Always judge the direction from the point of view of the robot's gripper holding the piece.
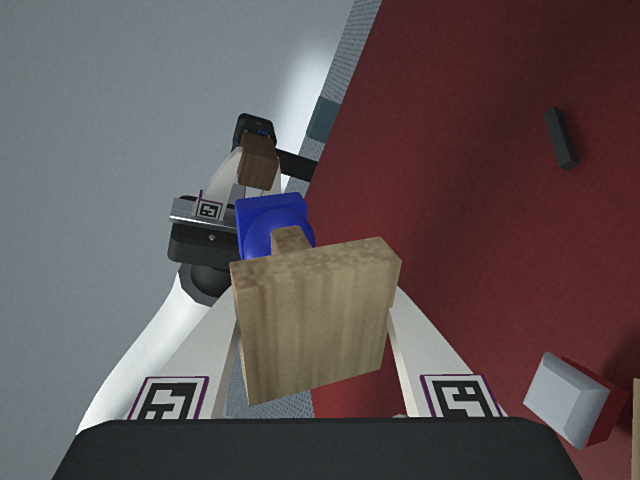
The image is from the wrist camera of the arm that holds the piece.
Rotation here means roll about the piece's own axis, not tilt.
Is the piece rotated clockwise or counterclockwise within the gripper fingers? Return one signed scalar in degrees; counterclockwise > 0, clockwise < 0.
-2
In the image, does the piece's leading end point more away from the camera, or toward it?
away
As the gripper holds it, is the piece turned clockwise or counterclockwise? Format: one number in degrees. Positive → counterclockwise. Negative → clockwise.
-2
